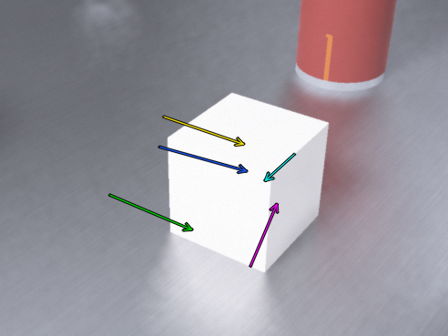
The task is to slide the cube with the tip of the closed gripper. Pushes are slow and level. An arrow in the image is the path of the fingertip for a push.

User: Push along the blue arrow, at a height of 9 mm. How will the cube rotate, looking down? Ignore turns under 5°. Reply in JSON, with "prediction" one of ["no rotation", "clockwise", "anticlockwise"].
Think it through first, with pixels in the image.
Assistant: The push goes from (159, 146) to (246, 170).
In the image, it goes mostly right.
The center of mass is at (247, 178). Projected to the push's height, it's at (246, 206).
The push's line passes above the center of mass.
Pushing right, above the center of mass, turns it clockwise.
Answer: {"prediction": "clockwise"}
